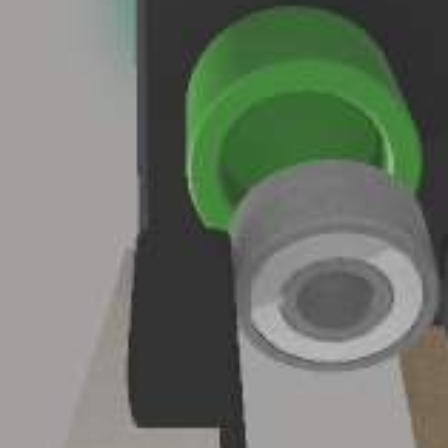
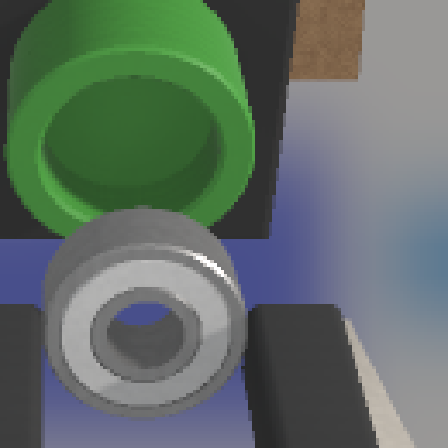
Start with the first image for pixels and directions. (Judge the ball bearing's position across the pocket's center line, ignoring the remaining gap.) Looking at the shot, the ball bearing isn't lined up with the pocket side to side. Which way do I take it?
Left

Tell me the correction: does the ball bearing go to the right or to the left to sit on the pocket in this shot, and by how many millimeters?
To the left, 0.6 millimeters

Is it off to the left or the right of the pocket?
right

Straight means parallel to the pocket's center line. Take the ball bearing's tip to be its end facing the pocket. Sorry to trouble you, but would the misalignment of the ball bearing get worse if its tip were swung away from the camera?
No

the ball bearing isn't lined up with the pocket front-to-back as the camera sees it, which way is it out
forward, toward the camera

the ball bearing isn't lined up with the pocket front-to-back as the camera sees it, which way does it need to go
back, away from the camera

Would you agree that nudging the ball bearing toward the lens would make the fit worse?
Yes
